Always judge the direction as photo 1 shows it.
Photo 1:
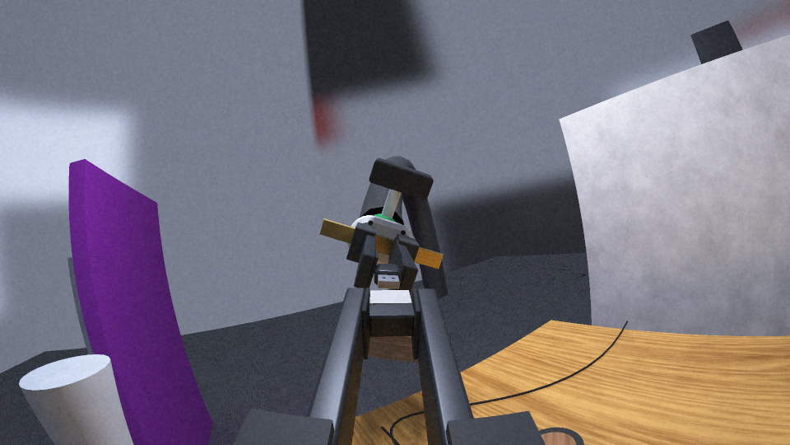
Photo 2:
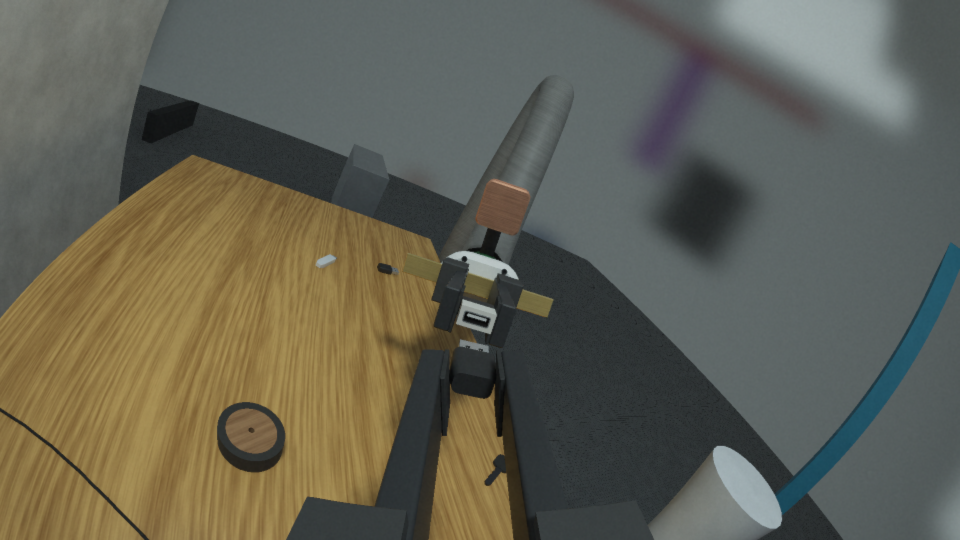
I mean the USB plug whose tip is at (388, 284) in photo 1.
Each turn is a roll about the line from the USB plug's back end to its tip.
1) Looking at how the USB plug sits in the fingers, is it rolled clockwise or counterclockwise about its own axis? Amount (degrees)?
Counterclockwise, 14°
